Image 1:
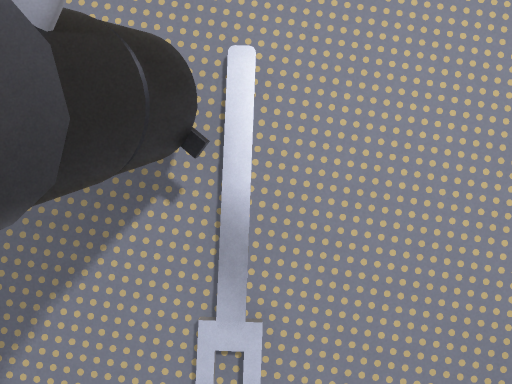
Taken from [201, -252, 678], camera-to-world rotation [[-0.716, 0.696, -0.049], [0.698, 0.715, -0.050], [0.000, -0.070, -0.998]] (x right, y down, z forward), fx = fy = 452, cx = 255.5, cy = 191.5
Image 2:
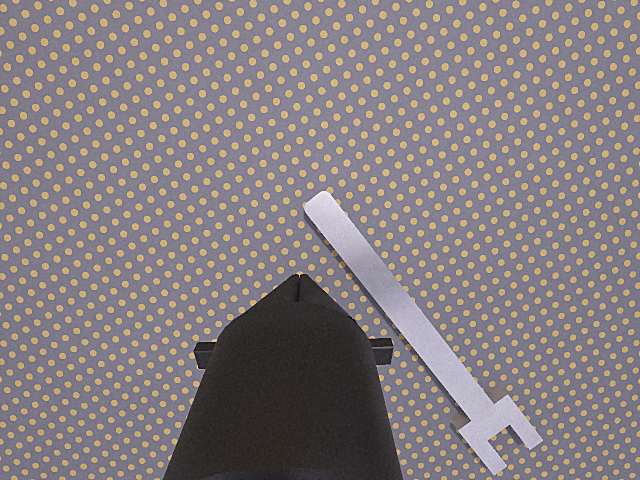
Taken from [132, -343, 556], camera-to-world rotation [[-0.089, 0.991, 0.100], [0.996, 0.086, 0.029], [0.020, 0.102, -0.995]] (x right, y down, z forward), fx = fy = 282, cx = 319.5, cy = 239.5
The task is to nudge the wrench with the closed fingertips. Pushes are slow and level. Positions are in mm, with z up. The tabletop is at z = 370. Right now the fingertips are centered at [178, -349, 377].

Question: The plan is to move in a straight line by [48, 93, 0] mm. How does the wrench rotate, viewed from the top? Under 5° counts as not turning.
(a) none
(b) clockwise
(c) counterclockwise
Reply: a
